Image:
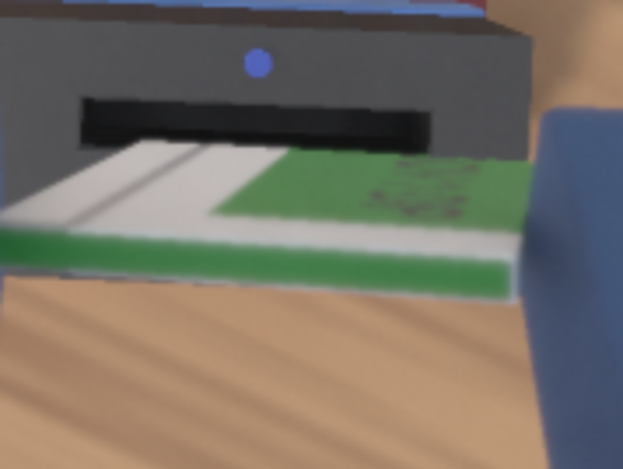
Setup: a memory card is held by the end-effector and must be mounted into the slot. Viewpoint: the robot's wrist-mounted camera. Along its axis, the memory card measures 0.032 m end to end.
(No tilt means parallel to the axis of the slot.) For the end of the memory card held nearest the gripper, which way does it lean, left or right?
left
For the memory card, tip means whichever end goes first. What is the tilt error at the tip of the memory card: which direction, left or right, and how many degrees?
Right, 12°
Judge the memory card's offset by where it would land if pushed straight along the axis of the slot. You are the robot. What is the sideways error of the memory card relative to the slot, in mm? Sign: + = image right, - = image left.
+4.2 mm
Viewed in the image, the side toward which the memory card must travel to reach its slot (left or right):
Left
